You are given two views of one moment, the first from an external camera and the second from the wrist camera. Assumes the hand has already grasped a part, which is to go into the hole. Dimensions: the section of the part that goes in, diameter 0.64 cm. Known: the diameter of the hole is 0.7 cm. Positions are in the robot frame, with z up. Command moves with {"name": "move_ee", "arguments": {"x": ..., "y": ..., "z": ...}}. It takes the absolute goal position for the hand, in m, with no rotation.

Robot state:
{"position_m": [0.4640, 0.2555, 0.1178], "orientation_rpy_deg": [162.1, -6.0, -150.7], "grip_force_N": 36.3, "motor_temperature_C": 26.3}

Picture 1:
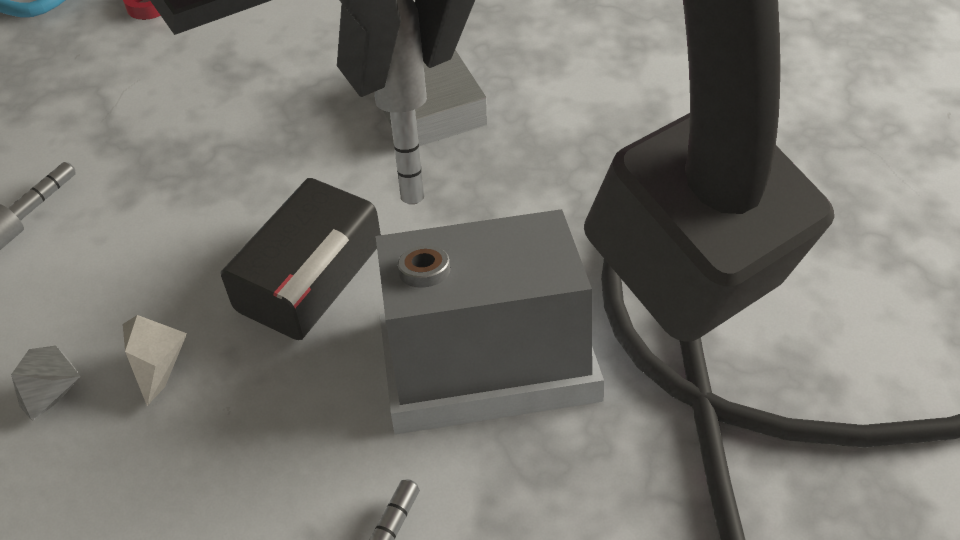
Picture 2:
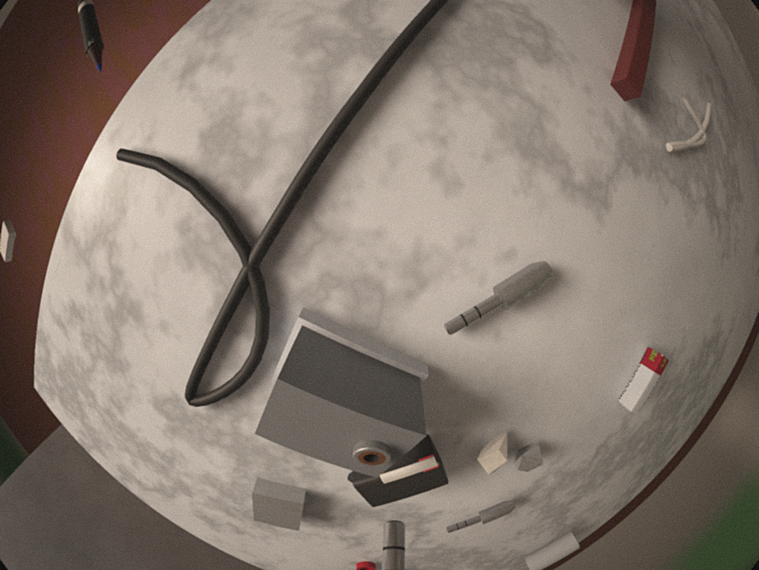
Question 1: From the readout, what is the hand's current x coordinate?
0.4640
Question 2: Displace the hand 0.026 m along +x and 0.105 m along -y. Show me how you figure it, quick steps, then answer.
Now at [0.4640, 0.2555, 0.1178]
Move by [0.0260, -0.1050, 0.0000]
x: 0.4640 + 0.0260 = 0.4900
y: 0.2555 - 0.1050 = 0.1505
z: 0.1178 + 0.0000 = 0.1178
So: {"name": "move_ee", "arguments": {"x": 0.4900, "y": 0.1505, "z": 0.1178}}
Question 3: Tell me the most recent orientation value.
[162.1, -6.0, -150.7]
